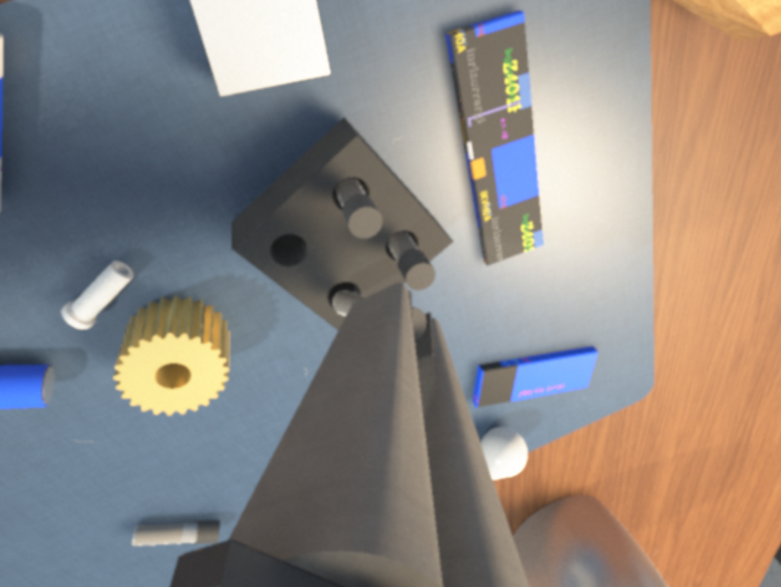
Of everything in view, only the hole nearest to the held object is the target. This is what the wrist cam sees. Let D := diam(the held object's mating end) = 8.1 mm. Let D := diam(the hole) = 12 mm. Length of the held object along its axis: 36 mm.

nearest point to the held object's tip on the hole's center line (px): [347, 306]
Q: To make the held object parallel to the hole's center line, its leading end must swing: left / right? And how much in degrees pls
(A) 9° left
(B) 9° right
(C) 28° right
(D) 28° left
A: C
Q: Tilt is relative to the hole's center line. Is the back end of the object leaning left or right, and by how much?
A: Right, 28°
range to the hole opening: 18.0 cm
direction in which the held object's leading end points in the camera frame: [-0.63, -0.11, 0.77]
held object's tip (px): [342, 301]
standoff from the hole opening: 6.5 mm
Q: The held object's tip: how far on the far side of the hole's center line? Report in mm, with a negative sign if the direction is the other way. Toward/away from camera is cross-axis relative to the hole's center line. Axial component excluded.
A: -2.8
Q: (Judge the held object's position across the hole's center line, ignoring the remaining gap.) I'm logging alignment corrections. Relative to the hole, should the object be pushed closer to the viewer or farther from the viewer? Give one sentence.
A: It should be pushed farther from the viewer.
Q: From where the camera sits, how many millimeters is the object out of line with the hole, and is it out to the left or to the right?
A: 1.3 mm, to the left
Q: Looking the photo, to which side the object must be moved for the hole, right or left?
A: Right
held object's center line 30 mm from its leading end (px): [399, 320]
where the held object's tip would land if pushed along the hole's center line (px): [338, 291]
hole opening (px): [344, 296]
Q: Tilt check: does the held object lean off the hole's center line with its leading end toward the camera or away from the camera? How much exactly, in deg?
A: away, 13°
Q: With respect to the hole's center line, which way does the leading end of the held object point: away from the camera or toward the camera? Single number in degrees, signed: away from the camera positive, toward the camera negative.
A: 13
